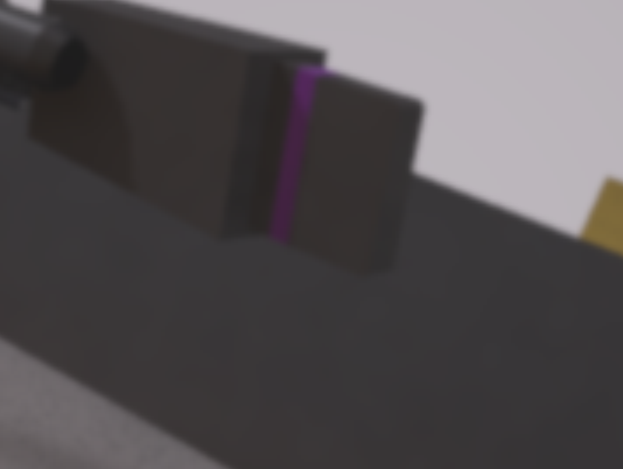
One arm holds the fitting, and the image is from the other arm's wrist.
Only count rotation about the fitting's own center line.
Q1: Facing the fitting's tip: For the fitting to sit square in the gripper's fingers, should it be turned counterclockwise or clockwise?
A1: Clockwise
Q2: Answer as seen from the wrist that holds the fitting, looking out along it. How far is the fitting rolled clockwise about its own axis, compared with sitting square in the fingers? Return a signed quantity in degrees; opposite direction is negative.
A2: 22.4
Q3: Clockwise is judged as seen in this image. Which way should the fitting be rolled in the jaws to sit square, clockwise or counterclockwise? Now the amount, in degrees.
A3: Clockwise, 22.4 degrees
